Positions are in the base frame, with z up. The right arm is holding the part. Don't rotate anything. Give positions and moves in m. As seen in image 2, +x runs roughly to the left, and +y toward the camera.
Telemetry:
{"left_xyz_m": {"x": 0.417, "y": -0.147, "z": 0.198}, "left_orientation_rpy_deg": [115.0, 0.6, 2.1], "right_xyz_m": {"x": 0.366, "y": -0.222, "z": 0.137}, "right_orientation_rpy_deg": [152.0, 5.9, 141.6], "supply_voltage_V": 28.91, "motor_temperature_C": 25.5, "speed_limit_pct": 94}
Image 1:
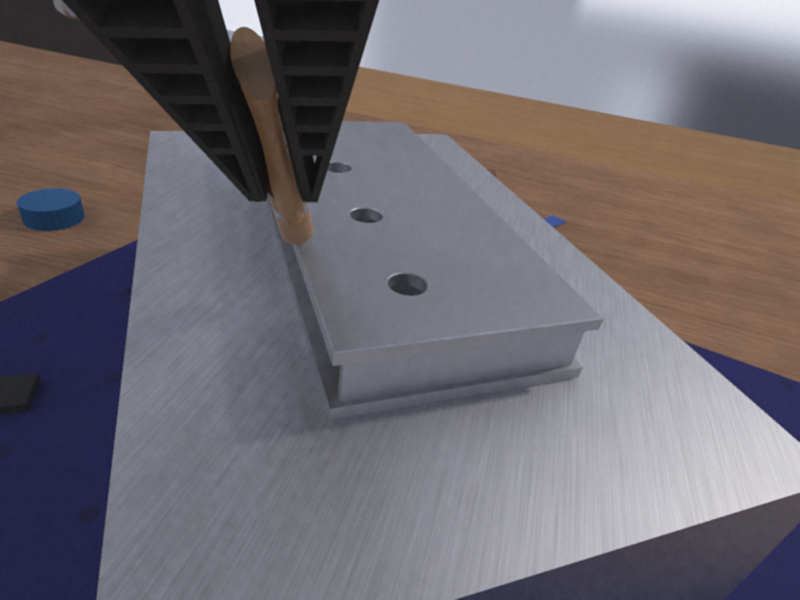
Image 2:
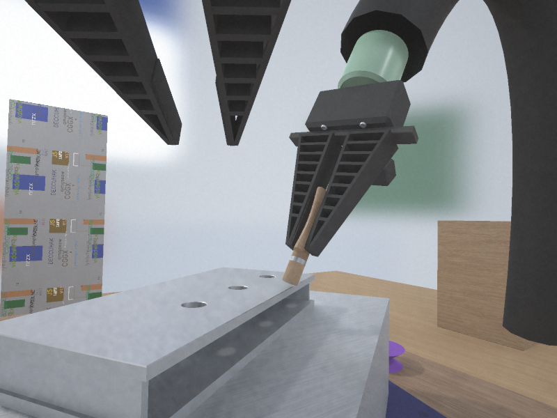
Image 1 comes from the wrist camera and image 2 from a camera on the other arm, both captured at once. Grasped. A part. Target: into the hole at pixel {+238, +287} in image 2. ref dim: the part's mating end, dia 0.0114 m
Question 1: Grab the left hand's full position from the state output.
{"x": 0.417, "y": -0.147, "z": 0.198}
